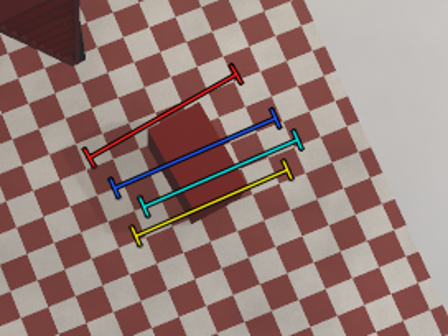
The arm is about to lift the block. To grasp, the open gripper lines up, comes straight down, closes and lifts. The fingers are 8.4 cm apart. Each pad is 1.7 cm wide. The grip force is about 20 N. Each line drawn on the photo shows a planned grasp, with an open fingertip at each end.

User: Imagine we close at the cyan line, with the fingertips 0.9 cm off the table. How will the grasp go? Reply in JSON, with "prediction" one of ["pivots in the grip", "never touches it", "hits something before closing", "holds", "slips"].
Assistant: {"prediction": "holds"}
